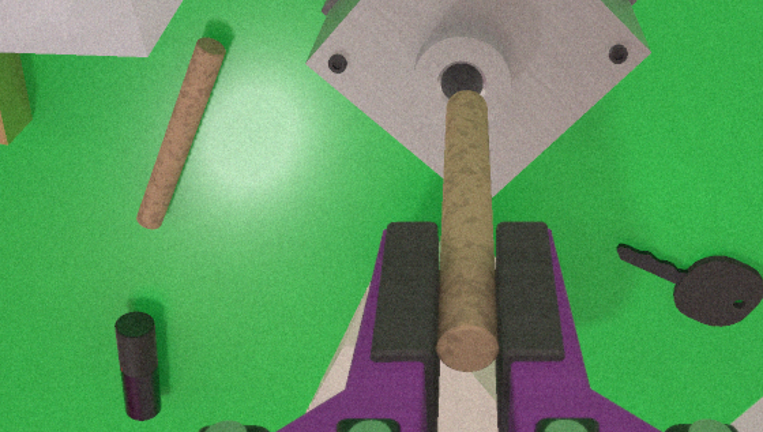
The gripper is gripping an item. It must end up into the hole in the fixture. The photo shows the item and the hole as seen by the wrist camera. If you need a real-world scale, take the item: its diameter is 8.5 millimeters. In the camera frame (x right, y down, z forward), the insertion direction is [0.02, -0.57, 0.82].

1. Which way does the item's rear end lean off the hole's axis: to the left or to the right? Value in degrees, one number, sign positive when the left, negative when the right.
-1.1

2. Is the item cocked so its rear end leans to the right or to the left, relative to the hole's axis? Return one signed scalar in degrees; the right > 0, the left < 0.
1.1

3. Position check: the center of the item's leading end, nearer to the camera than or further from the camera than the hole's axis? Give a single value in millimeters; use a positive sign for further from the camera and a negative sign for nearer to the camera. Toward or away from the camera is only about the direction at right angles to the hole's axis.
-4.4

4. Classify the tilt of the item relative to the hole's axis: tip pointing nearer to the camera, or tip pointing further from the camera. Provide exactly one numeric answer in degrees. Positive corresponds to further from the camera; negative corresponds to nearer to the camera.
-1.7

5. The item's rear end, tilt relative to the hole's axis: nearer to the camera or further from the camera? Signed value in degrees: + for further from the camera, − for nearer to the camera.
1.7
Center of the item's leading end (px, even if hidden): [466, 108]
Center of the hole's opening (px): [461, 84]
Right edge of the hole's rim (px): [483, 86]
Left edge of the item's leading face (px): [448, 107]
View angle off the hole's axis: 22.3 degrees
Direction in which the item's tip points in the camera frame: [0.00, -0.60, 0.80]

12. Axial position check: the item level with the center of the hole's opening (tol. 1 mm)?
No
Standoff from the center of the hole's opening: 23.0 mm
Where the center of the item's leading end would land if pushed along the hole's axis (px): [468, 66]
